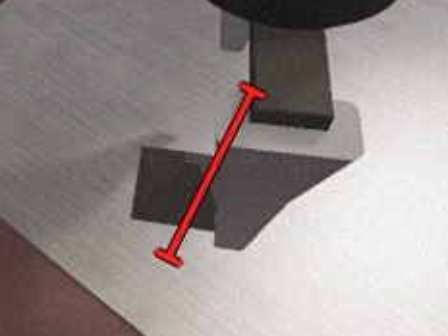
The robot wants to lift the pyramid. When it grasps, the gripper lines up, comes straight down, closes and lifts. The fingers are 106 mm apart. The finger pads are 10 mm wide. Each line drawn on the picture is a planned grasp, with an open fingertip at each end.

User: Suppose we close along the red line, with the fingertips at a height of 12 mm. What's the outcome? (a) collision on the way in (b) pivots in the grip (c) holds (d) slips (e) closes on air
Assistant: d
